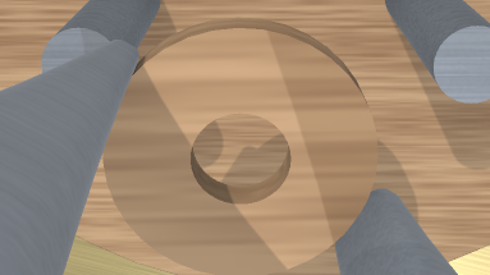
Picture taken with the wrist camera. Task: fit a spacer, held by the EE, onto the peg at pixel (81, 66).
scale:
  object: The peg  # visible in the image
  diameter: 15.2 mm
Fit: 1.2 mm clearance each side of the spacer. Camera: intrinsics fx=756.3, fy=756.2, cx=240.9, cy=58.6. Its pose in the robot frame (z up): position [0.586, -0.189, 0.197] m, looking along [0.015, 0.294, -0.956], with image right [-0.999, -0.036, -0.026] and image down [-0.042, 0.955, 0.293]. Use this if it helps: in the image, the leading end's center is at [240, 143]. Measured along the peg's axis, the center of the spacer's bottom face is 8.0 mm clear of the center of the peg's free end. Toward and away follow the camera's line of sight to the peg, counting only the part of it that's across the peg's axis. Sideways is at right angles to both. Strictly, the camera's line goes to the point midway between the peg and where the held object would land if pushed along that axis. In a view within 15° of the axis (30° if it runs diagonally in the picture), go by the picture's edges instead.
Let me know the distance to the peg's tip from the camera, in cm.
14.7 cm
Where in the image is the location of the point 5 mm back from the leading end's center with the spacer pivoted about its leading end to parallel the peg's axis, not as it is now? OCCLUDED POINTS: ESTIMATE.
[239, 154]
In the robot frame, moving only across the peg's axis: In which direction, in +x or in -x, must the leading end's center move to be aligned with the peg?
+x
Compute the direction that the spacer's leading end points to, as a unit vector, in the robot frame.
[0.03, -0.03, -1.00]
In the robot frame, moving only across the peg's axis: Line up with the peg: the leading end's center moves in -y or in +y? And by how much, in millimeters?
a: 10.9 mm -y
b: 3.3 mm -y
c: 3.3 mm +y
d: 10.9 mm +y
a
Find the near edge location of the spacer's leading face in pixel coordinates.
[289, 25]
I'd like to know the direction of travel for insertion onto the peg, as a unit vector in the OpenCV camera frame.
[0.03, -0.29, 0.96]
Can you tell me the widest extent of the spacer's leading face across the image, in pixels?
262
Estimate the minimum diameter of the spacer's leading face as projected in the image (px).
237
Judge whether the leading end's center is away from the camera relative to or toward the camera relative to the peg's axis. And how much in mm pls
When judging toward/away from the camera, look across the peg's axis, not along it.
0.4 mm away
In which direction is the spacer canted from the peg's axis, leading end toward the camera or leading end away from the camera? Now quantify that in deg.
1.1° toward
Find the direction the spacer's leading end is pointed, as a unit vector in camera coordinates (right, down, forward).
[-0.01, -0.33, 0.95]
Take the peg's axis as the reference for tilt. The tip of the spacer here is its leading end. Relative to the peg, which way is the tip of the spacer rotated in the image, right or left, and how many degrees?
Left, 2.5 degrees
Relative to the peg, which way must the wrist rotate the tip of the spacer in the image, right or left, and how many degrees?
Right, 2.5 degrees
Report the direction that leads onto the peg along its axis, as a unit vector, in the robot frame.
[0.00, 0.00, -1.00]
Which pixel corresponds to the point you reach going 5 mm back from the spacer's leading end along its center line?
[240, 155]
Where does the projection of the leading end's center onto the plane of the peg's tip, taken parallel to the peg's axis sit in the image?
[241, 126]
